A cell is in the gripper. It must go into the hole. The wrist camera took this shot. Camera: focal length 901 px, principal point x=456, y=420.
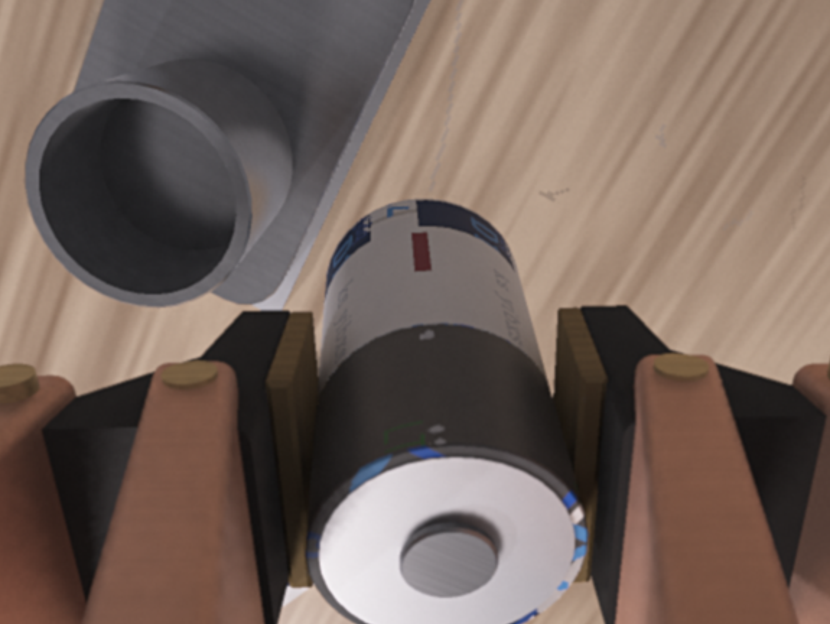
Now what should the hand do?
Swing the cell's back end 5 degrees left and 11 degrees up in the image, pivoting on its leading end. Move the cell 41.6 mm left and 8.5 mm up in the image. Then push it straight in.

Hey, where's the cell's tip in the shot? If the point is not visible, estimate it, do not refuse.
x=422, y=287

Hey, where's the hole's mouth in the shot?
x=138, y=201

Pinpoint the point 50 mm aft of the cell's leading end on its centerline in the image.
x=448, y=555

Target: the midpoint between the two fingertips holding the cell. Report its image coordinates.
x=437, y=405

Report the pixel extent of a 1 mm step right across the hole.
6.9

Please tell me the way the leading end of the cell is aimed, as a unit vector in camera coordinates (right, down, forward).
[-0.08, -0.61, 0.79]

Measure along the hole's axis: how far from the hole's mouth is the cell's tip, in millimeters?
13.5 mm

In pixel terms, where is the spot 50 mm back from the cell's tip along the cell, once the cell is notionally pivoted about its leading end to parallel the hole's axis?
x=399, y=469

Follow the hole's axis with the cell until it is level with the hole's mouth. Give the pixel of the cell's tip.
x=426, y=259
